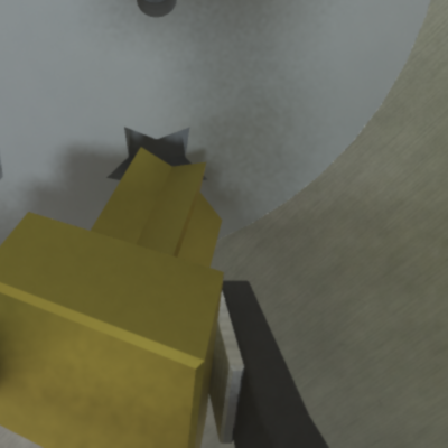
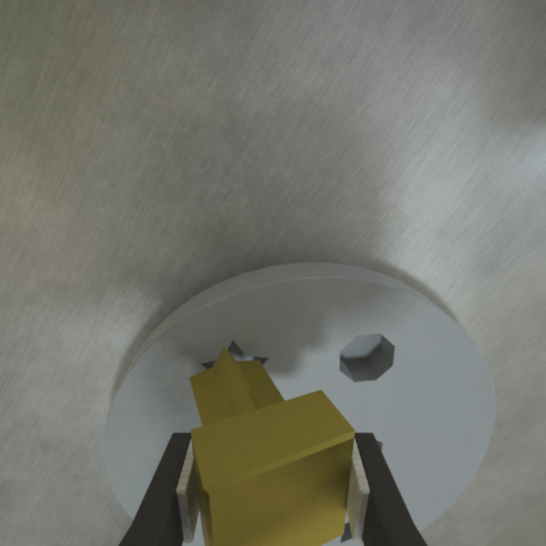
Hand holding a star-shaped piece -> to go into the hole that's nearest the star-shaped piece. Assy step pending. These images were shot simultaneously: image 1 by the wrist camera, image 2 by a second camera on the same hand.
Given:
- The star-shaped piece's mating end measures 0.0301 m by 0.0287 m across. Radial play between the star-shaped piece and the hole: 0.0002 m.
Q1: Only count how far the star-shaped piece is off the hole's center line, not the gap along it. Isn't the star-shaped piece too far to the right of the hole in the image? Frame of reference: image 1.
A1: Yes
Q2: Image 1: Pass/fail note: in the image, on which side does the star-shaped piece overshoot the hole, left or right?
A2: Right
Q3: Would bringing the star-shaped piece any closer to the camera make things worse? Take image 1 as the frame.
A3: No
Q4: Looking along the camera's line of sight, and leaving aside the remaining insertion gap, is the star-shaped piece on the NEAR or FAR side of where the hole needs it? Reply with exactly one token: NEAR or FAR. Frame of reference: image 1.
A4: FAR
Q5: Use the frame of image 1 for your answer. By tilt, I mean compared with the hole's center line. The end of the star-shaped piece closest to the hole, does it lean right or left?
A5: It leans right.
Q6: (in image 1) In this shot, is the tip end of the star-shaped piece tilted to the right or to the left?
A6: It's tilted to the right.
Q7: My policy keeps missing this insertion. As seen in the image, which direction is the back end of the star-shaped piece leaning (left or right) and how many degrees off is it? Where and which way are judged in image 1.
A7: Left, 18 degrees
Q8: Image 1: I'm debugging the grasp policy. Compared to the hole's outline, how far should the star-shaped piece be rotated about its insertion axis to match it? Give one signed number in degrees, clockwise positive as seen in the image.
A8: -2°
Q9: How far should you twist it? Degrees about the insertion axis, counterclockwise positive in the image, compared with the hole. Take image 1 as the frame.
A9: +2
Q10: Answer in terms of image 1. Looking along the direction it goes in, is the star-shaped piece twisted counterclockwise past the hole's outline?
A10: No.
